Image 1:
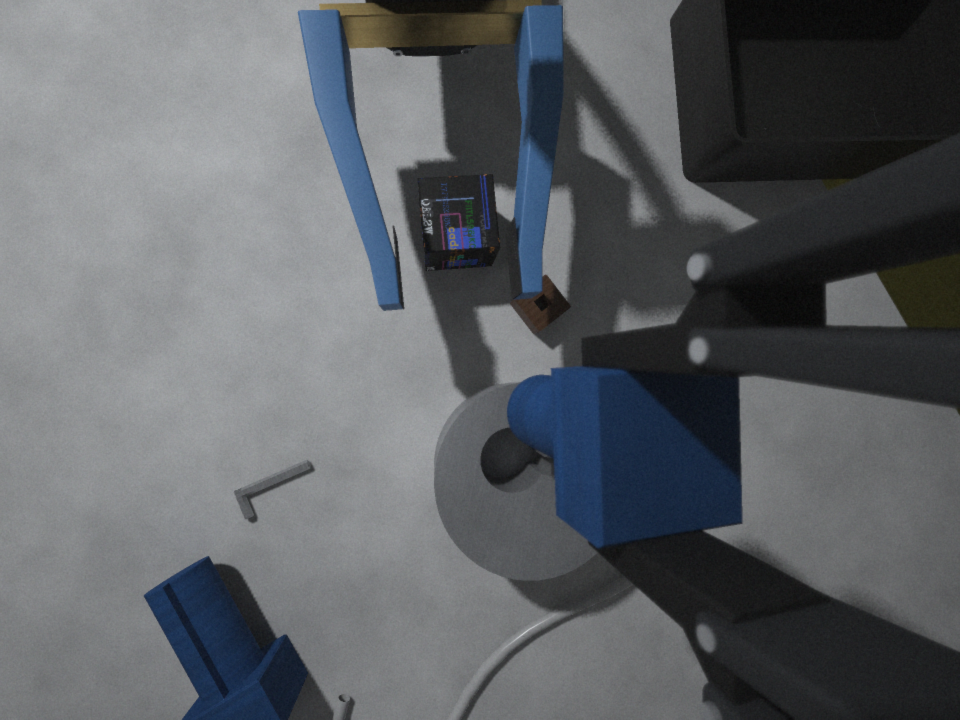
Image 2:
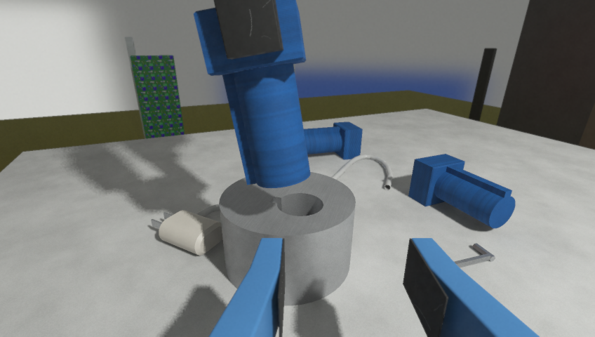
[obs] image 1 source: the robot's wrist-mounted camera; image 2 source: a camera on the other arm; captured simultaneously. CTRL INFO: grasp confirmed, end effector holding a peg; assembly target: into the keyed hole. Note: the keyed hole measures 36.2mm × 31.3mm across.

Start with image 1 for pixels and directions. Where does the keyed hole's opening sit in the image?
[512, 459]
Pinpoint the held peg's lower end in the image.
[541, 410]
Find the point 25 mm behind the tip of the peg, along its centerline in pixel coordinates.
[567, 419]
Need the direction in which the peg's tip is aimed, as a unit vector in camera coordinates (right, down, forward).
[-0.27, -0.02, 0.96]
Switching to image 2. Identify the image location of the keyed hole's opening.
[300, 203]
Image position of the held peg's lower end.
[283, 177]
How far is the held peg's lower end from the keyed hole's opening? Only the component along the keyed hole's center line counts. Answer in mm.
30 mm
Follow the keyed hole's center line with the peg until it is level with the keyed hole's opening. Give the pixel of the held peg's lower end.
[284, 223]
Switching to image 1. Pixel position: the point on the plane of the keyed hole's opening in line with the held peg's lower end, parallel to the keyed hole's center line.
[527, 407]
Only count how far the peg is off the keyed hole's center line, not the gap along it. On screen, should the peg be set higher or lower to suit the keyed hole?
lower
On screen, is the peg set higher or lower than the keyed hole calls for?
higher
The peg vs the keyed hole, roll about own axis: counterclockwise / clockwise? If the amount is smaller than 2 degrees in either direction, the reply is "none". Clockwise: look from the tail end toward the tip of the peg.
counterclockwise
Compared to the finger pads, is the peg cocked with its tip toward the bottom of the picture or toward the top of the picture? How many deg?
0 degrees
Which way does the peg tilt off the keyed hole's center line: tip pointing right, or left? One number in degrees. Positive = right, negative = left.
-10
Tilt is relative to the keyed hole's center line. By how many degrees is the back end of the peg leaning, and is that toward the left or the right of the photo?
10°, toward the right.
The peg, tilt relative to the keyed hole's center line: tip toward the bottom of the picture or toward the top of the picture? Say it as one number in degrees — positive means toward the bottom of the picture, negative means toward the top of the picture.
-4
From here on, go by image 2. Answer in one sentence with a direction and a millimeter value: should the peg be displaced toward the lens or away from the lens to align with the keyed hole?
It should be displaced 24 mm away from the lens.
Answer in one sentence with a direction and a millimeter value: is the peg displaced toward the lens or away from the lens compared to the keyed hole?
It is displaced 24 mm toward the lens.
